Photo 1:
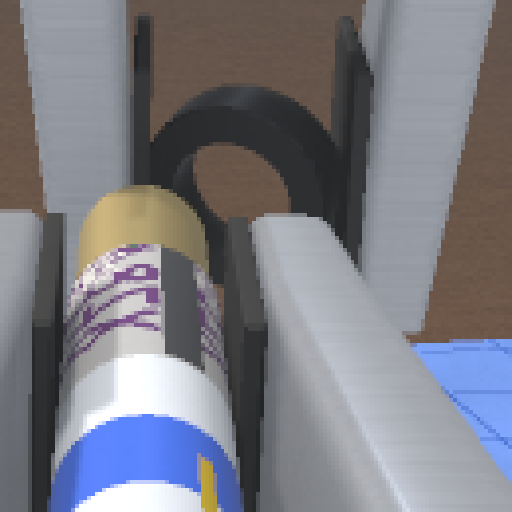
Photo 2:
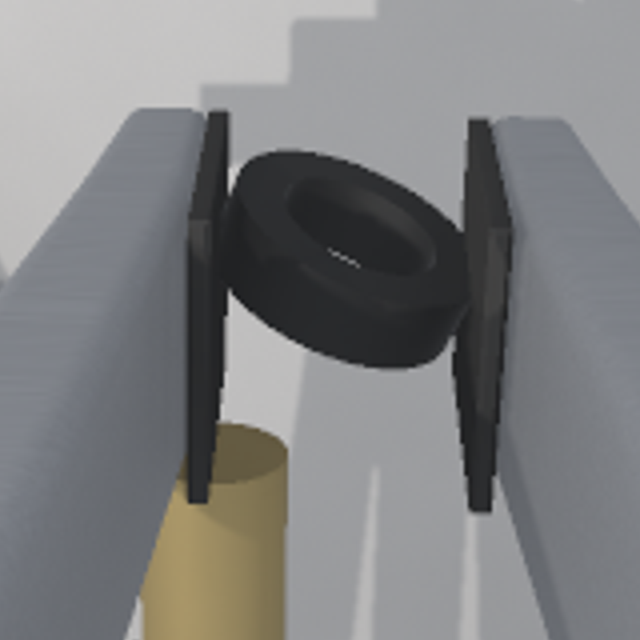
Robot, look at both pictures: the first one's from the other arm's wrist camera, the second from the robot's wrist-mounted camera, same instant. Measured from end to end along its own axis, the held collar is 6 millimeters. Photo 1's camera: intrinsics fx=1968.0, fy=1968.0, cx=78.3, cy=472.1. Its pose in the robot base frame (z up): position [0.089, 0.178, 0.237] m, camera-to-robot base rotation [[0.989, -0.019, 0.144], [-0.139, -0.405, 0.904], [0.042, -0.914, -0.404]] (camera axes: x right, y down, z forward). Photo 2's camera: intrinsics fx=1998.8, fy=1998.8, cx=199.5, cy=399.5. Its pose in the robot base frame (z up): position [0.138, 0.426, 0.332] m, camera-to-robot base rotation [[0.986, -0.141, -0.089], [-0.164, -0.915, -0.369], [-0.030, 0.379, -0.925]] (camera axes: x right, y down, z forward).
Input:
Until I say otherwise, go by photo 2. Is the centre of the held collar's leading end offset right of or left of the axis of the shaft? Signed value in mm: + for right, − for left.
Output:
9.3

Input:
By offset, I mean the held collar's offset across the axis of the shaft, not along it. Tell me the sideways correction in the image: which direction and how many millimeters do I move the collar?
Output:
Left, 9.3 mm

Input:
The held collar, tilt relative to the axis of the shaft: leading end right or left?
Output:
Left

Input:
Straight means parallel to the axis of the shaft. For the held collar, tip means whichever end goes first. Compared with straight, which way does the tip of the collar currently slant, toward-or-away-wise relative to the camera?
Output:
Away from the camera

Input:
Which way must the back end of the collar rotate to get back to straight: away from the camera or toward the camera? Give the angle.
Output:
Away from the camera, 11°
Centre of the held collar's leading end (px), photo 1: (230, 201)
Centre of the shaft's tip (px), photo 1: (141, 247)
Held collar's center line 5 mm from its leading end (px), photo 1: (246, 181)
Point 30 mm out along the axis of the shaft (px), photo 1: (140, 163)
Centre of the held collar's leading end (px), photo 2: (329, 290)
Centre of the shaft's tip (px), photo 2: (213, 452)
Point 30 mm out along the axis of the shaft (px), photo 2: (213, 101)
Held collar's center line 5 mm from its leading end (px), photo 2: (353, 239)
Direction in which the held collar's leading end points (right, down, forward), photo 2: [-0.36, 0.77, 0.53]
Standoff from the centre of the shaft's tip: 14.7 mm
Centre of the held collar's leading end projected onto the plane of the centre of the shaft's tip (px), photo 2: (325, 456)
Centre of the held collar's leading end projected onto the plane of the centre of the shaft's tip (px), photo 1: (237, 245)

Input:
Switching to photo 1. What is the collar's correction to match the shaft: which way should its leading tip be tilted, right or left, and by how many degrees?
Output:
Right, 23 degrees

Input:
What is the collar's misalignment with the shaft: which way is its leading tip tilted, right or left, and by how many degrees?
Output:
Left, 23 degrees

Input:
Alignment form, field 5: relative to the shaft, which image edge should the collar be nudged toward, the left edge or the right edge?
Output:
Left edge
